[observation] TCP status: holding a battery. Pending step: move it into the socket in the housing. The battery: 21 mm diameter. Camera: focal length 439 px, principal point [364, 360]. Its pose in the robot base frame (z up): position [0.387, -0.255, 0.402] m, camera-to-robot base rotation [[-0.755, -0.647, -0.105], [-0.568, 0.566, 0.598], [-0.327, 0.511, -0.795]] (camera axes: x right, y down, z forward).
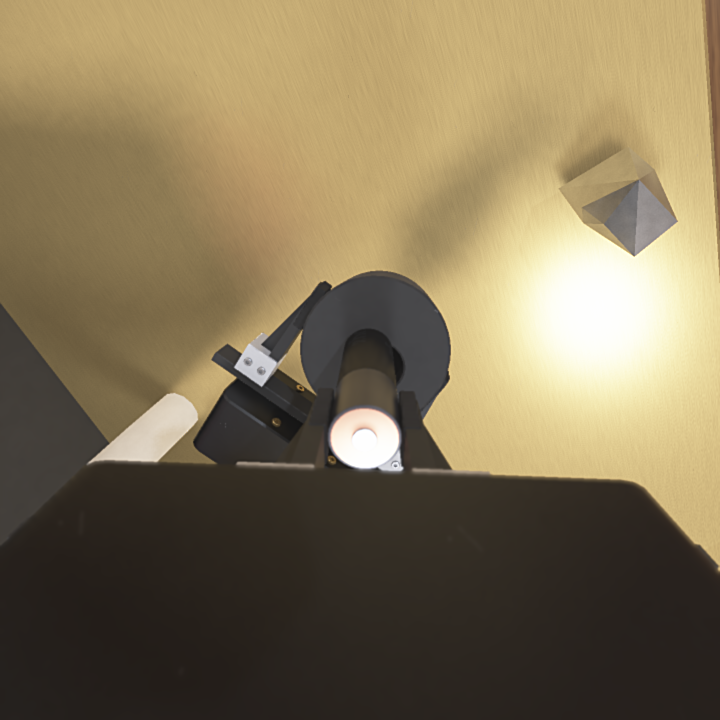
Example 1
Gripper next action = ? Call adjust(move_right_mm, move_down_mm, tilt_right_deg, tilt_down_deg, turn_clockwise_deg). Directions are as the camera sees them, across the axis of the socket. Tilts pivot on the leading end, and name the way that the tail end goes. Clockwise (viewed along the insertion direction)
adjust(4.5, 7.9, -3, -8, 0)
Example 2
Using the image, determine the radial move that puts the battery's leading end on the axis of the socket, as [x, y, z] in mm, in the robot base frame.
[-8.6, 2.8, 1.2]
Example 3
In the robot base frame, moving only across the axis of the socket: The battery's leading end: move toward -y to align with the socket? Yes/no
no
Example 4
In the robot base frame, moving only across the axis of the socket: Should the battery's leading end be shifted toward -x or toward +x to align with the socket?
-x
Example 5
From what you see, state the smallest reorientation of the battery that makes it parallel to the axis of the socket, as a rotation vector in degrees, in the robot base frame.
[4, 7, 3]
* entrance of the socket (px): [378, 367]
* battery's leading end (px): [368, 351]
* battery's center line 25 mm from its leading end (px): [367, 374]
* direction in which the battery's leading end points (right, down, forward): [0.02, -0.37, 0.93]
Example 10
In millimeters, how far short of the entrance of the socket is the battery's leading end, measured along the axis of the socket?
Can't tell exactly from nearly end-on: about 0 to 17 mm. A look from the side would help.
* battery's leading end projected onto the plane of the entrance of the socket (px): [368, 349]
